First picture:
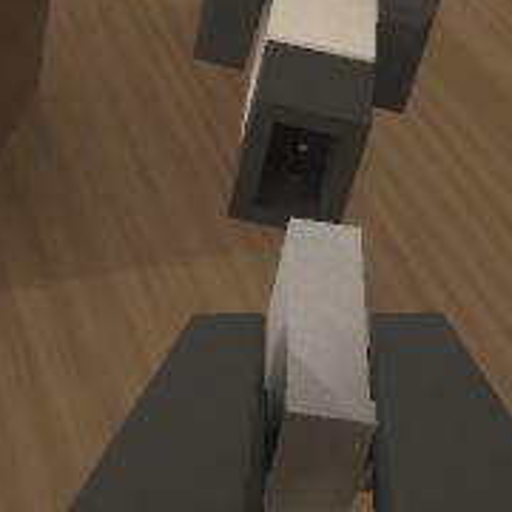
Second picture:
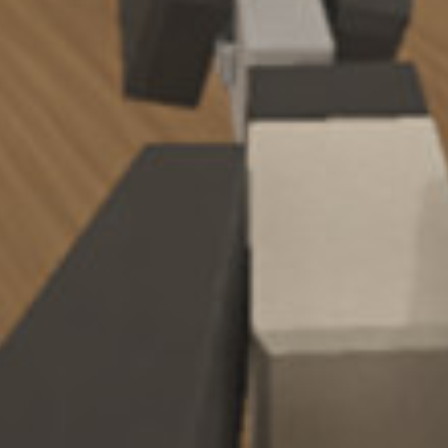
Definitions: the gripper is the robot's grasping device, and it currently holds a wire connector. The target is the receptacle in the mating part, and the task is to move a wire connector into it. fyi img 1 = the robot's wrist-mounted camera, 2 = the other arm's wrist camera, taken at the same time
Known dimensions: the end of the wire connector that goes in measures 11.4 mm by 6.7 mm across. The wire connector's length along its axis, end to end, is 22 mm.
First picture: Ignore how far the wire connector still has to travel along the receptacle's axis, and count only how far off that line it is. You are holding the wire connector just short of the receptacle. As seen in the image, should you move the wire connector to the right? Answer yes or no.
No
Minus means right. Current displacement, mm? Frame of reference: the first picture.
-3 mm
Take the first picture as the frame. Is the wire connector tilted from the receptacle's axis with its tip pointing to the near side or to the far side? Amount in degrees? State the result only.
far side, 4 degrees
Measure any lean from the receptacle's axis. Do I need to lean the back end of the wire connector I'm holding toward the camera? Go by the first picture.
No.
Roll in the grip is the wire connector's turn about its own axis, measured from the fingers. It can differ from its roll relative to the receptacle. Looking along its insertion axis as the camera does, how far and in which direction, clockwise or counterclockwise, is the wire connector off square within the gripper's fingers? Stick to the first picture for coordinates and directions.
It's 11° clockwise off square in the fingers.
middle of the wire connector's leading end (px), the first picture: (314, 266)
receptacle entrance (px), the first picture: (297, 172)
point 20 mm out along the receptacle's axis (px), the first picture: (278, 332)
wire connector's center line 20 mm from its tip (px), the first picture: (315, 450)
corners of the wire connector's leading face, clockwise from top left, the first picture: (290, 215), (360, 225), (336, 314), (269, 305)
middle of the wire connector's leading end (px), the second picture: (288, 120)
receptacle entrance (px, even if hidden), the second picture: (331, 180)
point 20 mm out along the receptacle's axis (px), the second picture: (317, 78)
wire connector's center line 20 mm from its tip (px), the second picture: (267, 18)
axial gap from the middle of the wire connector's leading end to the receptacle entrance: 12 mm
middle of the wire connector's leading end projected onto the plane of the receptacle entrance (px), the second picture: (293, 183)
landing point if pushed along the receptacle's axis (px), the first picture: (321, 178)
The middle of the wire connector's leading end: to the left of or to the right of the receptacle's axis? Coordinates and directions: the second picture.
left
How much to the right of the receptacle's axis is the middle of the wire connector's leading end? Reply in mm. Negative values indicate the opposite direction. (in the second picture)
-3
